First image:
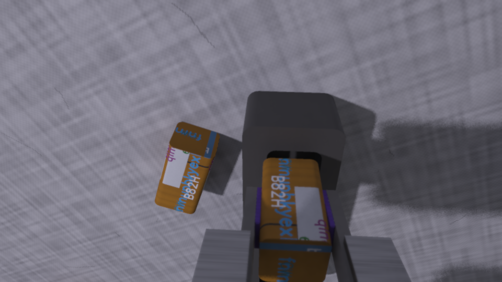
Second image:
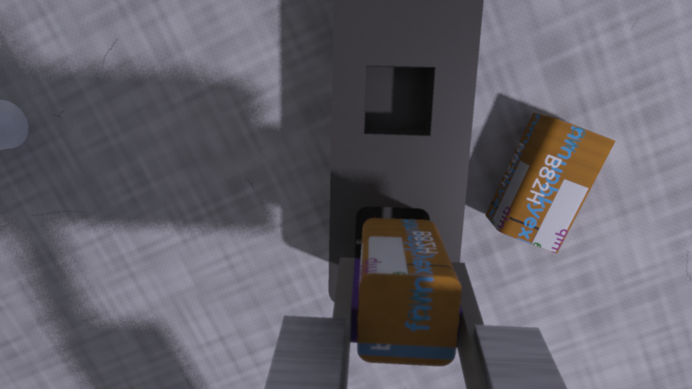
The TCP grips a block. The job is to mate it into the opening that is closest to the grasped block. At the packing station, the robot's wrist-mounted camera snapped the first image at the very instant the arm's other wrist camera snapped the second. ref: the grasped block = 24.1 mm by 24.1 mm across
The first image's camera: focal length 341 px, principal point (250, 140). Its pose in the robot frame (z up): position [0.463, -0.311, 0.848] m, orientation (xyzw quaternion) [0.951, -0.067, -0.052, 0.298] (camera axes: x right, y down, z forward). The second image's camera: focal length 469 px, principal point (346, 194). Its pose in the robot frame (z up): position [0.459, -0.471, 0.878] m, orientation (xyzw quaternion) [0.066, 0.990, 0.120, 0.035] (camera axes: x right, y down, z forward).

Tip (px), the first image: (289, 179)
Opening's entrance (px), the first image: (292, 172)
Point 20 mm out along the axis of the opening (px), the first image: (294, 203)
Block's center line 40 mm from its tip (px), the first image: (293, 253)
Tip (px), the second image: (398, 253)
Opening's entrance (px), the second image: (391, 242)
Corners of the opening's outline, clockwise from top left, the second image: (356, 205), (430, 208), (425, 277), (353, 274)
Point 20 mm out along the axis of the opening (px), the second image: (394, 265)
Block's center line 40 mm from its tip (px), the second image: (406, 313)
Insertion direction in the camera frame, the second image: [0.05, -0.24, 0.97]
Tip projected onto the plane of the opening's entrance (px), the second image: (397, 246)
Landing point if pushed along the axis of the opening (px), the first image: (288, 170)
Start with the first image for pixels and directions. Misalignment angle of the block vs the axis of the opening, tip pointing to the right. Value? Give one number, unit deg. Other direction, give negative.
0
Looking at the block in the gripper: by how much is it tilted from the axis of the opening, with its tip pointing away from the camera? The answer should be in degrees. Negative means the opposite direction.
0
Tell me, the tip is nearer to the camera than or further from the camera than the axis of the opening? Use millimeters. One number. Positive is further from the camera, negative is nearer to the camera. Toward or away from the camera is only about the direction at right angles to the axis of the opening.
-2
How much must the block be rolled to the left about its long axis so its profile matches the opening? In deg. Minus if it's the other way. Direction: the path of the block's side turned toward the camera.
0
